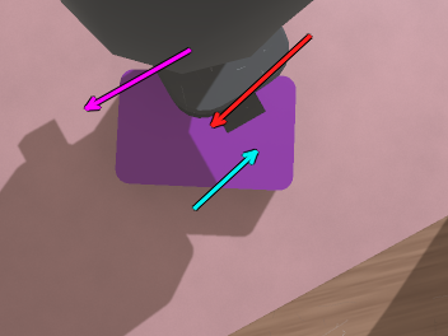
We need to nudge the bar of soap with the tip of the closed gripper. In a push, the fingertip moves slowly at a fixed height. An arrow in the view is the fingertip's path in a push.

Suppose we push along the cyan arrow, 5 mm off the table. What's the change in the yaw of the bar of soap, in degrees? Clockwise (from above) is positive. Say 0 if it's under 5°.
-28
